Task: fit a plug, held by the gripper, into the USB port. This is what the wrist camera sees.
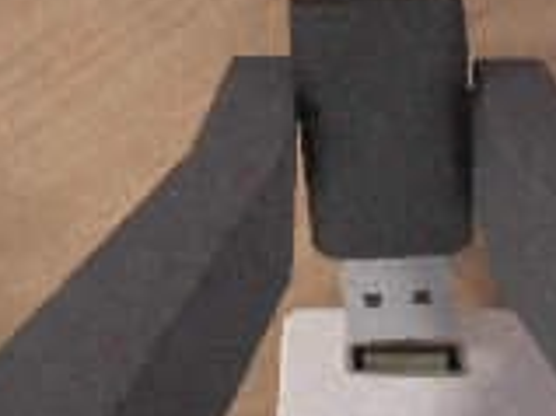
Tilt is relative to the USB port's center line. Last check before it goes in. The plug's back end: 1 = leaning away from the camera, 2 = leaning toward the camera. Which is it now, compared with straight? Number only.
2
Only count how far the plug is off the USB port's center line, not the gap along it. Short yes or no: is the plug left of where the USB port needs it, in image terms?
Yes
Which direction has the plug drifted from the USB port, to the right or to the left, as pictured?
It has drifted to the left.
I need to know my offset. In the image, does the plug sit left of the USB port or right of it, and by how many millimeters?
Left of it, 1 mm
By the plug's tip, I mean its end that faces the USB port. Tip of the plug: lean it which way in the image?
Left
